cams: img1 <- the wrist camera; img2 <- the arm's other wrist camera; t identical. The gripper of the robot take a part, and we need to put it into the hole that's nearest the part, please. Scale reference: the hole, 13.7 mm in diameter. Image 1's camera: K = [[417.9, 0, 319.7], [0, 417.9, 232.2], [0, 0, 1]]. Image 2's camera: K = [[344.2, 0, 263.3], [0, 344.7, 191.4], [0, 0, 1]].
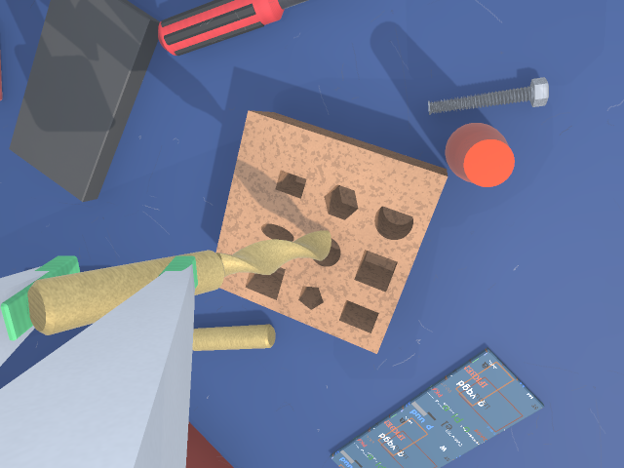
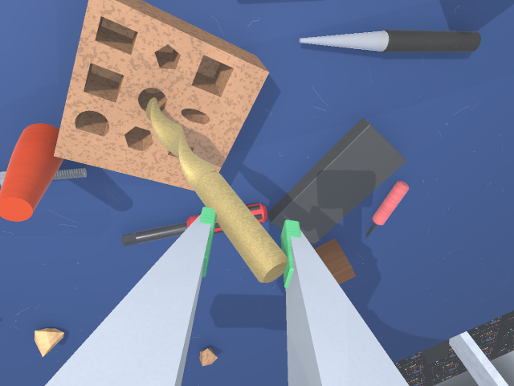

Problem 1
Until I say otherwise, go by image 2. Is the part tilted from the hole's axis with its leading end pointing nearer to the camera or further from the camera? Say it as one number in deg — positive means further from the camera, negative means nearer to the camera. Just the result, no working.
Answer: -7
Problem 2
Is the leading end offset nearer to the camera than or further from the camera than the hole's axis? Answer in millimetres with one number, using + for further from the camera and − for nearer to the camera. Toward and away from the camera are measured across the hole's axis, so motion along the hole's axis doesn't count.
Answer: 3.6
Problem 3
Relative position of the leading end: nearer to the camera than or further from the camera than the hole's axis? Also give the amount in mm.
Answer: Further, 3.6 mm
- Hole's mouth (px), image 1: (325, 251)
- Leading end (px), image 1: (325, 244)
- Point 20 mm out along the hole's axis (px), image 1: (312, 266)
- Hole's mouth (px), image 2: (152, 101)
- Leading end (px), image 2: (151, 108)
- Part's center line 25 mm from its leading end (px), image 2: (172, 135)
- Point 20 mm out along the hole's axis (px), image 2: (153, 118)
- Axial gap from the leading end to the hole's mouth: 1.2 mm
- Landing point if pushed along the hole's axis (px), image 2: (151, 107)
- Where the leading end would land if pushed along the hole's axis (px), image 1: (326, 243)
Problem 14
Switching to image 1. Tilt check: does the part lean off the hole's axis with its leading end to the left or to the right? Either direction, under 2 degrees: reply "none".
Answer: Right
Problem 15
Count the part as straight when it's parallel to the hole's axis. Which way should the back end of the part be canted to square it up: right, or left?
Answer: It should be canted right.
